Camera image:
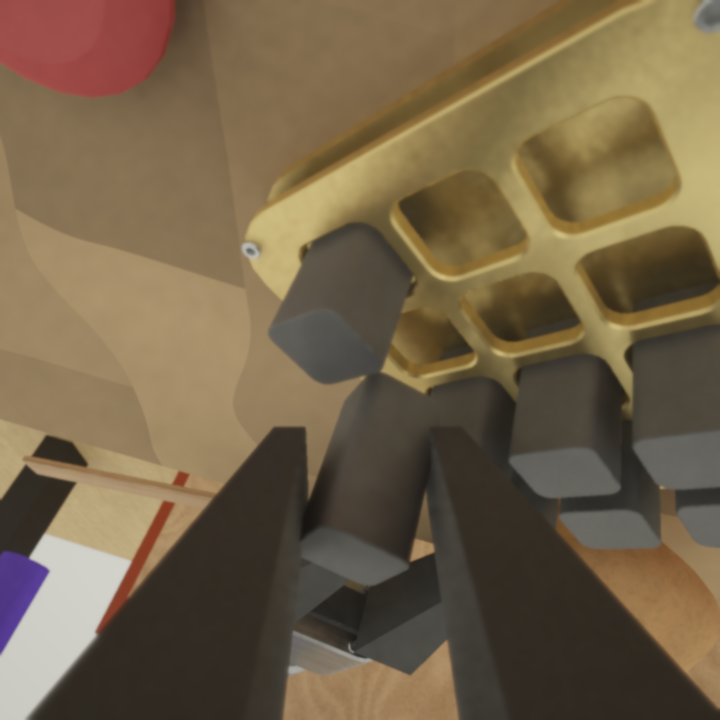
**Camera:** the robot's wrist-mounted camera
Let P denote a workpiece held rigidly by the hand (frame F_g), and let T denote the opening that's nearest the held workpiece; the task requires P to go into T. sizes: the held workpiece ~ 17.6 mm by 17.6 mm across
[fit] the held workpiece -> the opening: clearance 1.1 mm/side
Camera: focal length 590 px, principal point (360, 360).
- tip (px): (392, 405)
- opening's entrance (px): (421, 345)
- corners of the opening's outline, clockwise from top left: (362, 327), (434, 304), (482, 363), (410, 380)
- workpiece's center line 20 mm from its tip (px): (368, 488)
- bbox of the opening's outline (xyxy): [362, 304, 482, 380]
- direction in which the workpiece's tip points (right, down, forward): [0.26, -0.73, 0.63]
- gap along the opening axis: 16.0 mm
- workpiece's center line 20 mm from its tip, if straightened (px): (366, 490)
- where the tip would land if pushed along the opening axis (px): (409, 348)
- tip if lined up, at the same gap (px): (405, 402)

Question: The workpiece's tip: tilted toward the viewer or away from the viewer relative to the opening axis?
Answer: away

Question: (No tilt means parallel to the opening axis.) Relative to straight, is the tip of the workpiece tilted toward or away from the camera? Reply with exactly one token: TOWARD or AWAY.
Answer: AWAY

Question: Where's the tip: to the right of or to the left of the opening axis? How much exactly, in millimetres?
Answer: 2.4 mm left

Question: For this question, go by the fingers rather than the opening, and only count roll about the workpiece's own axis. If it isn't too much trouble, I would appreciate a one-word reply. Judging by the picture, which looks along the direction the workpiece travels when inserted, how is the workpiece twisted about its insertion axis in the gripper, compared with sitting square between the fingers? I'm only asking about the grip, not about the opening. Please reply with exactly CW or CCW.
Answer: CW

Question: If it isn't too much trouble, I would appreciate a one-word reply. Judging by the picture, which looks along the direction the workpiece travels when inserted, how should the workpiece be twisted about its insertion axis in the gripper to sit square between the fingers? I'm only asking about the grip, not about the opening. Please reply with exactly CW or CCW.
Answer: CCW

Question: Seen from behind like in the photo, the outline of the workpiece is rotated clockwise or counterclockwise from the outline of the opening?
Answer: counterclockwise

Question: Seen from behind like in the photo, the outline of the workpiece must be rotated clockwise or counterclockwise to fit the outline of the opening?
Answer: clockwise

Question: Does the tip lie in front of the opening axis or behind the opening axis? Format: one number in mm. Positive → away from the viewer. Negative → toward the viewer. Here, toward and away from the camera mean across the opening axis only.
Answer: 2.5

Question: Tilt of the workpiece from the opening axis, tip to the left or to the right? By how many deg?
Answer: 0°

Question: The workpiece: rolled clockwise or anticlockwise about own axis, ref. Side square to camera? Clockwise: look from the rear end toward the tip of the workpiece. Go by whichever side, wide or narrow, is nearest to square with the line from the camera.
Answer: clockwise
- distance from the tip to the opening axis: 3.5 mm
